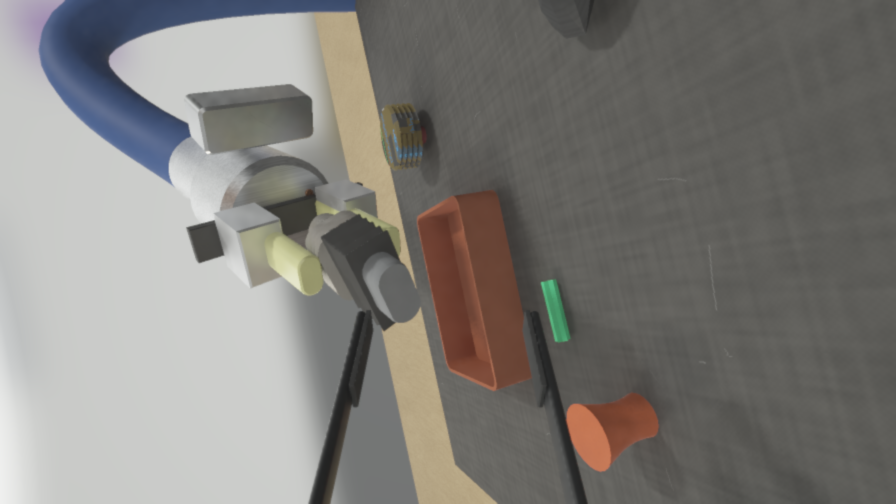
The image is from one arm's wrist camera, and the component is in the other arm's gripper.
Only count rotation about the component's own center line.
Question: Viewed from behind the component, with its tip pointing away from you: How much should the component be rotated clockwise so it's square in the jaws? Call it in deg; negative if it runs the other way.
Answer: -17
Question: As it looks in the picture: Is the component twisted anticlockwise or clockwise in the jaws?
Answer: Anticlockwise
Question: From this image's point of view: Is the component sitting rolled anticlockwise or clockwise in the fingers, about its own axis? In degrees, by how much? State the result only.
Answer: 17° anticlockwise
